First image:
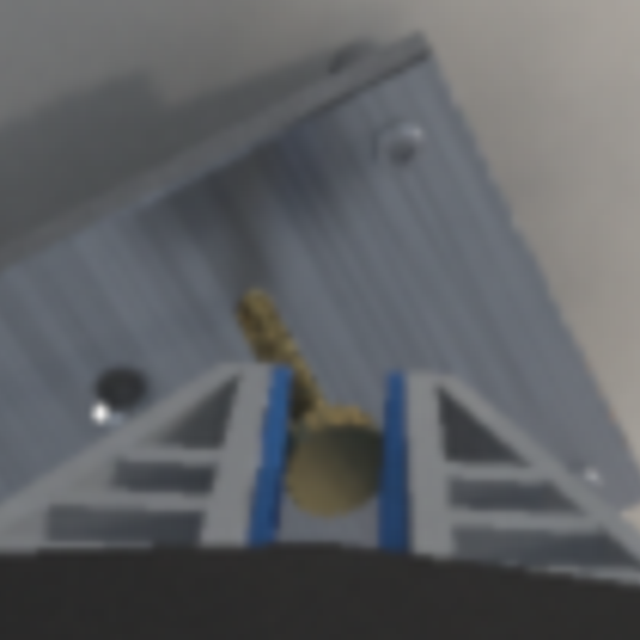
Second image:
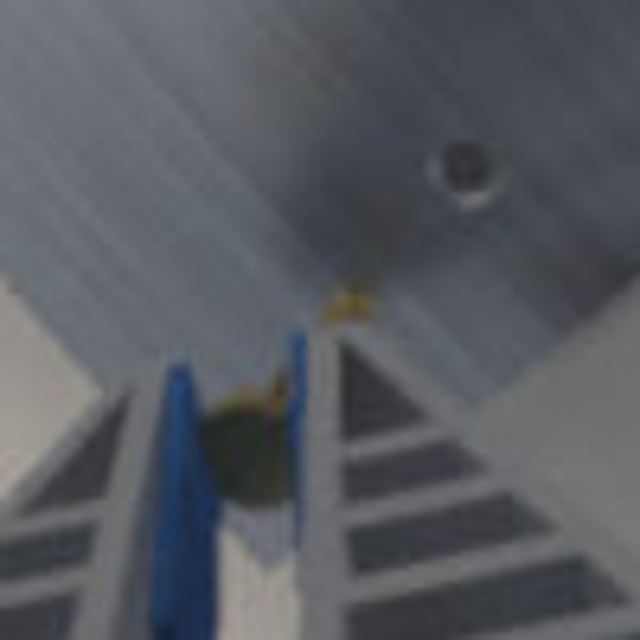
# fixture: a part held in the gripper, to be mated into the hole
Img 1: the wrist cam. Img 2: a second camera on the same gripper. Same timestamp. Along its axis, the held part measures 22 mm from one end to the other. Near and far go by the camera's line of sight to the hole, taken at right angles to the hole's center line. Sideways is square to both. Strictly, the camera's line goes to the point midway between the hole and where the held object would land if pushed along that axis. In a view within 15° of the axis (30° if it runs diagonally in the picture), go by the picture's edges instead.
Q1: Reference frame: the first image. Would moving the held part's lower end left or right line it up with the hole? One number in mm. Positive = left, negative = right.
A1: 11
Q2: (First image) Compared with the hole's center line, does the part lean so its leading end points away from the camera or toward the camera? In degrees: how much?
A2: away, 1°
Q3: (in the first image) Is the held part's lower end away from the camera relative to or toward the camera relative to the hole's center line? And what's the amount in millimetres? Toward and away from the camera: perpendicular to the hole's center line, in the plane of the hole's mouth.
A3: toward, 6 mm
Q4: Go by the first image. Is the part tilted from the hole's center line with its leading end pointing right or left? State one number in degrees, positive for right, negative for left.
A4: -7
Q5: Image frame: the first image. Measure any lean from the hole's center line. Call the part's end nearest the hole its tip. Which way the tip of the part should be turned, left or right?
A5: It should be turned to the right.
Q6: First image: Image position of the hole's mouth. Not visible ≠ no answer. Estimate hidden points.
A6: (121, 395)
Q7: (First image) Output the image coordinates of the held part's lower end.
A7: (253, 308)
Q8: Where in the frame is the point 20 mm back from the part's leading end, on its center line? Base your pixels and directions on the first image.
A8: (329, 452)
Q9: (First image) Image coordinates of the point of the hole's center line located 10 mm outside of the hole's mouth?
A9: (132, 473)
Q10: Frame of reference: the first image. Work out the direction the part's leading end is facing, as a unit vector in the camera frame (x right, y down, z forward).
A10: [-0.36, -0.37, 0.86]
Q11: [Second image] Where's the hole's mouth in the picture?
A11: (465, 171)
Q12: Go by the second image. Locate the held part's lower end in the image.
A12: (357, 304)
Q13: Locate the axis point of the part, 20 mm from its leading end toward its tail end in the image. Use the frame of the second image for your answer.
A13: (261, 440)
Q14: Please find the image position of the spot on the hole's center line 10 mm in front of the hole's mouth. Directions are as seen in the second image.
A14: (442, 219)
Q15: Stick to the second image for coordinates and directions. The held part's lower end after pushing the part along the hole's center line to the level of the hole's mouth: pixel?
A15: (361, 297)
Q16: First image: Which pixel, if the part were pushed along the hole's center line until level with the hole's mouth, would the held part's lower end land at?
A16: (250, 300)
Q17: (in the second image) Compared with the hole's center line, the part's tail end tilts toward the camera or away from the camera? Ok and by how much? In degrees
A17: away, 6°
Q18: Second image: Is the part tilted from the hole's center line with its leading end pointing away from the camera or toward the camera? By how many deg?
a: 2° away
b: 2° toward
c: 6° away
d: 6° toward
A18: d
